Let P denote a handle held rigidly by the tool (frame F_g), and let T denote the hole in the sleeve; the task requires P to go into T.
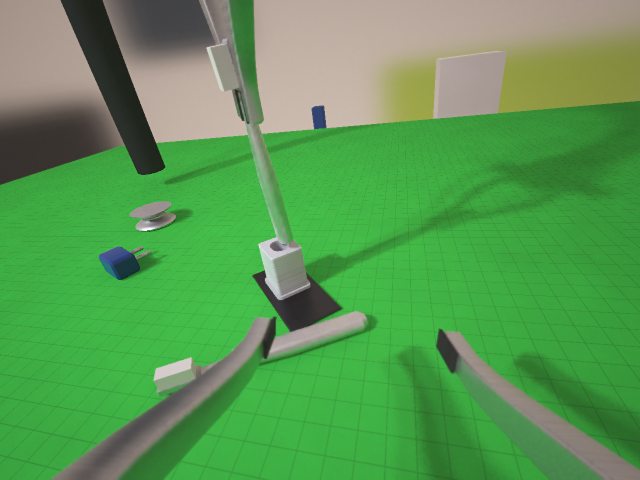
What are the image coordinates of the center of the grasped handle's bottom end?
(286, 242)
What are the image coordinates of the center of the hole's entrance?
(279, 245)
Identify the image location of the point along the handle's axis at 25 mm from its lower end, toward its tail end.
(278, 216)
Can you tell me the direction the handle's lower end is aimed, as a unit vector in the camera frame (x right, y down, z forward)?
[0.16, 0.79, 0.59]
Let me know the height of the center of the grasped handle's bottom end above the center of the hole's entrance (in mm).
4.0 mm
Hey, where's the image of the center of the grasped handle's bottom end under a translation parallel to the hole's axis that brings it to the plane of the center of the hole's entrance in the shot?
(287, 246)
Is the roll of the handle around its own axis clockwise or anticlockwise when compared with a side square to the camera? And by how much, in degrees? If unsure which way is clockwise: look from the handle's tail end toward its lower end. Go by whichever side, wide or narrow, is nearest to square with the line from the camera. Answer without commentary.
anticlockwise, 15°
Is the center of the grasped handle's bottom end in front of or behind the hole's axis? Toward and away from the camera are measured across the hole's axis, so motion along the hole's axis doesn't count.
in front
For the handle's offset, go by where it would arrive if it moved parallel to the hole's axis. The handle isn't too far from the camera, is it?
No, it isn't.
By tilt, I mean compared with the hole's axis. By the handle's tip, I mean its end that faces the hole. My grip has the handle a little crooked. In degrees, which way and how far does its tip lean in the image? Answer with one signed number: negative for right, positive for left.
-4°
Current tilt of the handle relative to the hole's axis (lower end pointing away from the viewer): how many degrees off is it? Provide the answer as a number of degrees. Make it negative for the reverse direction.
+7
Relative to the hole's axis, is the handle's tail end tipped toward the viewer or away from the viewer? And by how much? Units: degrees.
toward, 7°
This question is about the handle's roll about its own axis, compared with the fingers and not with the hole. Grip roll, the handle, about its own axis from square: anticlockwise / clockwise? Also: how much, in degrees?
0°
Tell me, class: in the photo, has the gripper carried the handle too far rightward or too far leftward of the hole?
It has carried it too far rightward.
